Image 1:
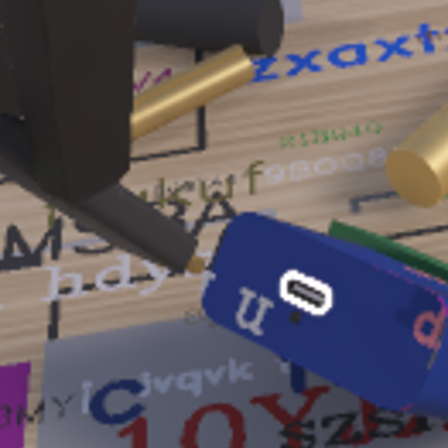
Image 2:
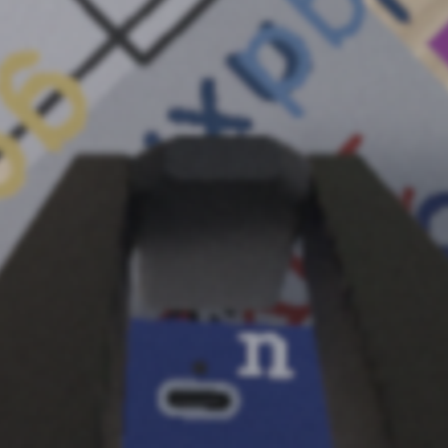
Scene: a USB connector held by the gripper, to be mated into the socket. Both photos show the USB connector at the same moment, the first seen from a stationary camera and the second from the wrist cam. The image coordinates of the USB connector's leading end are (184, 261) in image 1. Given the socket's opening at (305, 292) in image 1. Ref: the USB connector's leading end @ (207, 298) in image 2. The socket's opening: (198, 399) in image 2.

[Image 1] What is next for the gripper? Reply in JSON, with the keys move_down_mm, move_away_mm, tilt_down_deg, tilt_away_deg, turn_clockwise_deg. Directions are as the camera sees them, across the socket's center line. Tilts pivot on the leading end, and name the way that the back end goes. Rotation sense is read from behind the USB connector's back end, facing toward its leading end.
{"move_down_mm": 0.2, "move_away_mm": -0.6, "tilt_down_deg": 13, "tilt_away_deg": 1, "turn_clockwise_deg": 3}
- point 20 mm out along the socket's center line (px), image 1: (226, 273)
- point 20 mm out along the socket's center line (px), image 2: (200, 332)
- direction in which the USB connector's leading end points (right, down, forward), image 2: [0.00, 0.46, 0.89]
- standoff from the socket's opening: 28.7 mm
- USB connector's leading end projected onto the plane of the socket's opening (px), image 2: (203, 400)
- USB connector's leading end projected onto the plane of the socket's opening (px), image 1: (303, 291)
